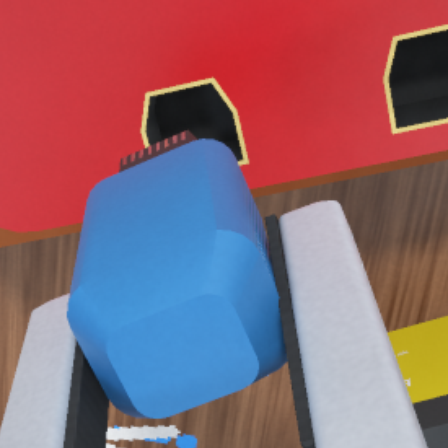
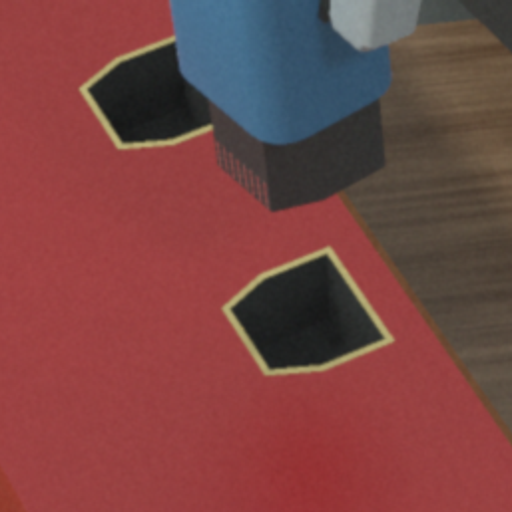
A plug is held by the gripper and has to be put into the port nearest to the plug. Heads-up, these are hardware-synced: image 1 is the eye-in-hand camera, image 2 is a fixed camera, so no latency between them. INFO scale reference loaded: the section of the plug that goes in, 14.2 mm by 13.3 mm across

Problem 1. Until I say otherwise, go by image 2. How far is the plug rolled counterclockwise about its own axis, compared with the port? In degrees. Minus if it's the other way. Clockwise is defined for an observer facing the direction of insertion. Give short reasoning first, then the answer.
Across its tip, its midline runs from (244, 190) to (346, 135)
Matched to the port, that would run from (239, 185) to (351, 140)
So it's rolled about 9° counterclockwise
So: 9
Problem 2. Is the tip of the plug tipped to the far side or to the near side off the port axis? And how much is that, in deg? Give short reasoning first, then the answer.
If it were straight, the plug would be seen about 43° from end-on
It's seen about 50° from end-on
Its back end leans 50 - 43 = 7° to the far side, so its tip points to the near side
So: Near side, 7°
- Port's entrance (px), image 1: (190, 129)
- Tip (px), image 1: (173, 186)
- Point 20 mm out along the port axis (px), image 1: (177, 173)
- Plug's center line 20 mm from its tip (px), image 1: (176, 241)
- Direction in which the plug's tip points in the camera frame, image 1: [0.01, -0.41, 0.91]
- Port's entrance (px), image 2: (302, 317)
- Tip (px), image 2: (295, 162)
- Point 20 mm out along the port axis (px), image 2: (297, 197)
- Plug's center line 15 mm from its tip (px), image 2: (282, 50)
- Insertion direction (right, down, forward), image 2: [0.02, 0.53, 0.85]
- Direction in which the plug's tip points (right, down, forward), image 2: [0.08, 0.62, 0.78]
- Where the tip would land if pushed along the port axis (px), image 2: (302, 317)
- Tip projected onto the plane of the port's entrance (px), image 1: (190, 129)
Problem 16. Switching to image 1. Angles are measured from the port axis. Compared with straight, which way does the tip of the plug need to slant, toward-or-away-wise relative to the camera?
Toward the camera
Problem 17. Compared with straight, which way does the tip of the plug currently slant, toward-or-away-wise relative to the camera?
Away from the camera
